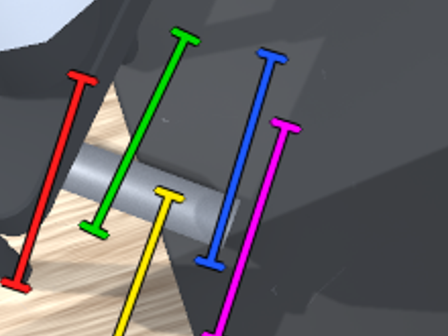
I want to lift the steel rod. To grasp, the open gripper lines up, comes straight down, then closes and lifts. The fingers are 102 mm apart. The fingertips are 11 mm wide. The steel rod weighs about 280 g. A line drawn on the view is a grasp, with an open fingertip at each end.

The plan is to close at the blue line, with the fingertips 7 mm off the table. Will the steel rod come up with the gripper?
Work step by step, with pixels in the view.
Open fingertips: [209, 263] and [272, 56]
Way in: clear.
The fingers overlap it by 17 mm from their tips.
Width at the pads: 23 mm
Once gripped, the pads press on it about 10° from head-on.
Weight: about 280 g
Center of mass: [146, 193], 38 mm horizontally from the middle of where it's gripped
The pads can hold that.
Answer: Yes
